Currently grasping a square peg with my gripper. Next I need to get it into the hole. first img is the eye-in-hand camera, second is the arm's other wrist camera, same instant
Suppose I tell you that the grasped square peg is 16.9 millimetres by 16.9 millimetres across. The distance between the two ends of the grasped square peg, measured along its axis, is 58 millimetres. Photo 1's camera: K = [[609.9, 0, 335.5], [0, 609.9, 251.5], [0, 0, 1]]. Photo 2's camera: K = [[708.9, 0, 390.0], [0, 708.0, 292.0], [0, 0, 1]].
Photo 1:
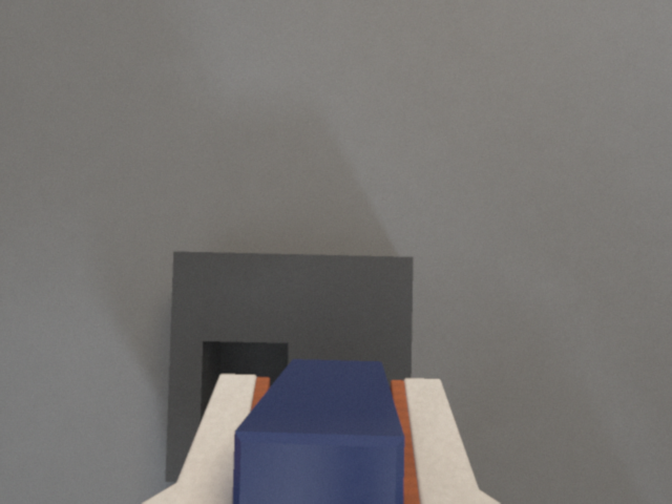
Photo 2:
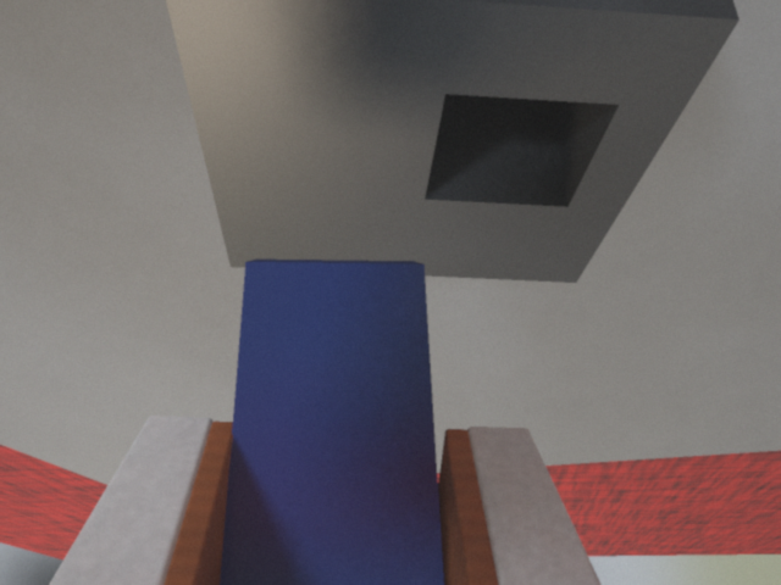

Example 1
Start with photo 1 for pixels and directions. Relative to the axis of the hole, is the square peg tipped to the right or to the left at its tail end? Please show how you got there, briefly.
Tip at (336, 404)
50 mm back along its center line: (321, 496)
If it were straight, that would be at (339, 496)
The difference has a component of 18.1 px to the left
At about 9.15 px/mm, that's 18.1 / 9.15 = 2.0 mm
Its tail end leans asin(2.0 / 50) = 2° that way, so its tip points to the right
Answer: left

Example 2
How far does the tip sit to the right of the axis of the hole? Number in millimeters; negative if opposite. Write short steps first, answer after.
Tip at (336, 404), hole at (244, 385)
Gap along the axis ≈ 20.2 mm
Pushed straight in, it lands at (335, 385)
Its miss has a component of 91.4 px to the right
Scale that way ≈ 4.46 px/mm
Offset = 91.4 / 4.46 = 20.5 mm
Answer: 20.5

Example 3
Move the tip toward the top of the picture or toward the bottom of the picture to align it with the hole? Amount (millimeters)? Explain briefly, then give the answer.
Tip at (336, 404), hole at (244, 385)
Gap along the axis ≈ 20.2 mm
Pushed straight in, it lands at (335, 385)
Its miss has a component of 0.8 px toward the bottom of the picture
Scale that way ≈ 4.5 px/mm
Offset = 0.8 / 4.5 = 0.2 mm
Answer: 0.2 mm up

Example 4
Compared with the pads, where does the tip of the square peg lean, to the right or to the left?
right
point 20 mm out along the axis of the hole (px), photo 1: (229, 403)
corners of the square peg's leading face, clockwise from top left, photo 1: (297, 363), (376, 365), (375, 445), (295, 443)
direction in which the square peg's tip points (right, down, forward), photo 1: [0.03, 0.05, 1.00]
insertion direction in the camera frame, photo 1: [-0.01, 0.05, 1.00]
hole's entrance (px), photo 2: (513, 156)
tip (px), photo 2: (335, 297)
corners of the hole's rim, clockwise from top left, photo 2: (445, 93), (619, 104), (568, 207), (424, 199)
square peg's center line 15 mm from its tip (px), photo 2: (334, 435)
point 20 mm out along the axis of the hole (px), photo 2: (526, 302)
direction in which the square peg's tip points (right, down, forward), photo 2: [-0.03, -0.88, 0.48]
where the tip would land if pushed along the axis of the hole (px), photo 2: (343, 148)

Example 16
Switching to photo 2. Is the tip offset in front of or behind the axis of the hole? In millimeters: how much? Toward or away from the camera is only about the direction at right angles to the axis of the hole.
2.5 mm in front

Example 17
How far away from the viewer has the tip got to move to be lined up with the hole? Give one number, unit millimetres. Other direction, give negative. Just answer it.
2.5
